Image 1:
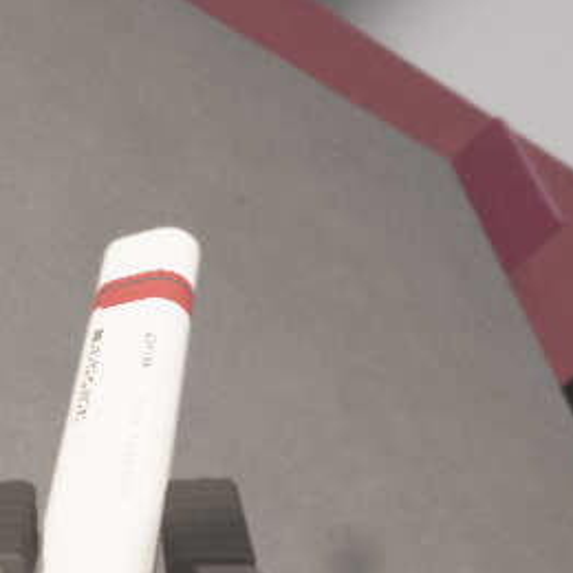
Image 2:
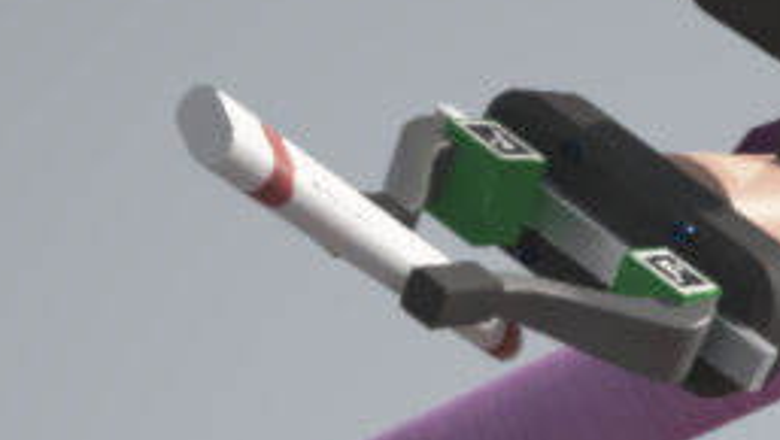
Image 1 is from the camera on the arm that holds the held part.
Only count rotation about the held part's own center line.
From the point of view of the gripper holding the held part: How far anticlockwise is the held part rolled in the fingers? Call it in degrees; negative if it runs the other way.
23

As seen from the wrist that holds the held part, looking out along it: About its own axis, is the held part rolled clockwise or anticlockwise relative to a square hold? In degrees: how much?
23 degrees anticlockwise

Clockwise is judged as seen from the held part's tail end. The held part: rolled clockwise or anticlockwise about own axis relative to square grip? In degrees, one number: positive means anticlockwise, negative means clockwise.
23
